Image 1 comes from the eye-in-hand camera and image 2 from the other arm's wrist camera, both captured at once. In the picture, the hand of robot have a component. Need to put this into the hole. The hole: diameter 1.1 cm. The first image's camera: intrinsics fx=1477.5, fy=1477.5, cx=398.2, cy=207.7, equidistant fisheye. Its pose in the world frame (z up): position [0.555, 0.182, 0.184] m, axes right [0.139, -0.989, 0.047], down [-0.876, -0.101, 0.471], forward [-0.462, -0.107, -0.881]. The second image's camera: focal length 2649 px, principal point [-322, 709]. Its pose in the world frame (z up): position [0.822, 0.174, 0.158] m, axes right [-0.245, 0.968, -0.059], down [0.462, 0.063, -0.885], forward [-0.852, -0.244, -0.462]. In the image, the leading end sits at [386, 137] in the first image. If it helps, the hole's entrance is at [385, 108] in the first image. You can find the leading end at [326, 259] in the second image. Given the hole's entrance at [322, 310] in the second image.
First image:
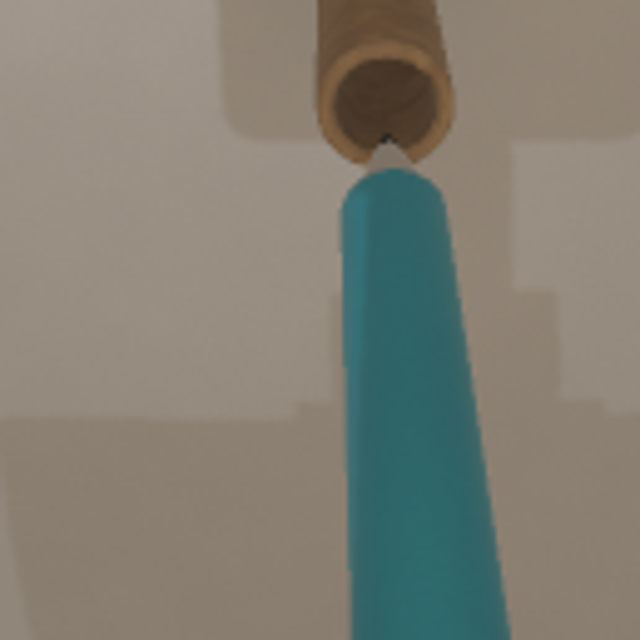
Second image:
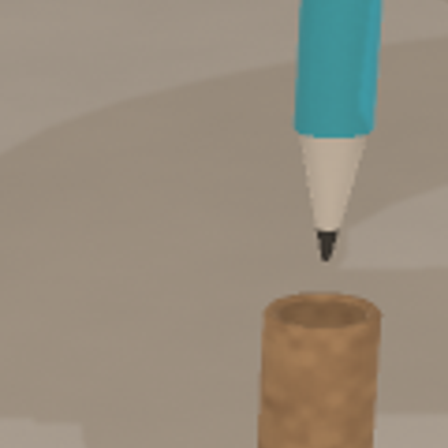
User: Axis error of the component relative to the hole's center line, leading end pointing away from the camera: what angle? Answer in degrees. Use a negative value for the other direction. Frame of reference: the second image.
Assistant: 0
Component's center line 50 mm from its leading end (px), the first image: [412, 436]
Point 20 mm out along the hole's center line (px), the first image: [394, 197]
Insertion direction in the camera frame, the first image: [-0.05, -0.47, 0.88]
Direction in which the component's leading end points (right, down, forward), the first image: [-0.04, -0.47, 0.88]
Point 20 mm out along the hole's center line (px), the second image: [330, 155]
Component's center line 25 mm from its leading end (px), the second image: [337, 61]
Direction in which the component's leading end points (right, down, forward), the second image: [0.06, 0.88, 0.46]
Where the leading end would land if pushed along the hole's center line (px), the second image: [323, 310]
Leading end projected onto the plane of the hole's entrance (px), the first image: [384, 110]
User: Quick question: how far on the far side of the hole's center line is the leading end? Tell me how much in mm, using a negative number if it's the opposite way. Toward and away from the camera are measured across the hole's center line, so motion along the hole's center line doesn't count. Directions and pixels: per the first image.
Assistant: 0
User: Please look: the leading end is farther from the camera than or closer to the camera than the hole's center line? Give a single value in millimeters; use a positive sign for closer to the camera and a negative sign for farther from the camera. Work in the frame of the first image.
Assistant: 0
